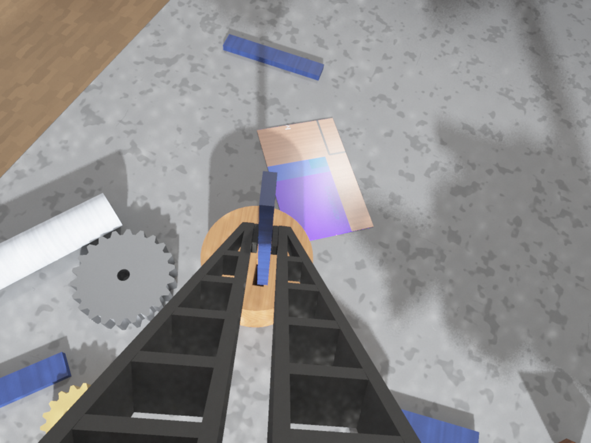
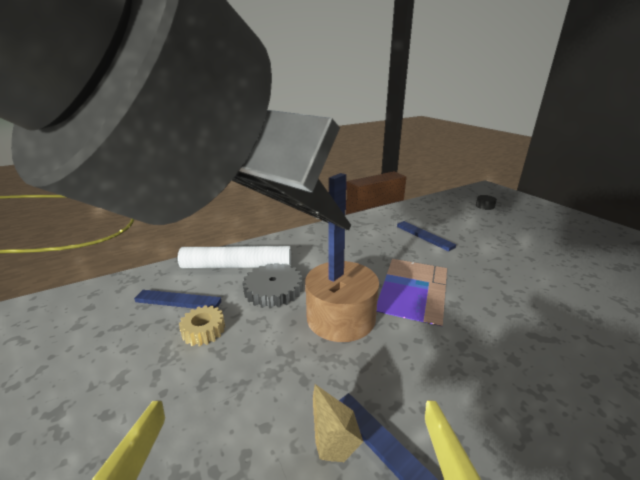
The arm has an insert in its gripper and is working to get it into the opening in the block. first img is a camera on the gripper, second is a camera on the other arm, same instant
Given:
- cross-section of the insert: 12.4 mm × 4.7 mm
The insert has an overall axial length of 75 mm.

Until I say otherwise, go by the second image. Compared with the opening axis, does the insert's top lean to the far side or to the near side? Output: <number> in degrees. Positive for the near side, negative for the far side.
-1

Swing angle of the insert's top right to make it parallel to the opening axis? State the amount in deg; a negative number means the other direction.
0

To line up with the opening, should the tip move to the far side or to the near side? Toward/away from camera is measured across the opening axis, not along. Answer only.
Far side
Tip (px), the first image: [263, 271]
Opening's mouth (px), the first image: [260, 272]
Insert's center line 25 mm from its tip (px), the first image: [265, 250]
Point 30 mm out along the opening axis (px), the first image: [261, 249]
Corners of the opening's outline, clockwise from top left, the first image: [256, 259], [267, 261], [263, 286], [252, 284]
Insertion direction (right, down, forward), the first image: [-0.10, 0.43, 0.90]
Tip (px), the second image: [336, 276]
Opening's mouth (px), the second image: [337, 287]
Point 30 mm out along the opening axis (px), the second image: [337, 252]
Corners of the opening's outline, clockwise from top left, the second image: [328, 289], [339, 281], [345, 284], [334, 292]
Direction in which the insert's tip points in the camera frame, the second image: [0.01, 0.89, 0.45]
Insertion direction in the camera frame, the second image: [0.01, 0.88, 0.48]
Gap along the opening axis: 12 mm
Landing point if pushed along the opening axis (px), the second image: [336, 290]
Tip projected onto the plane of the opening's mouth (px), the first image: [263, 280]
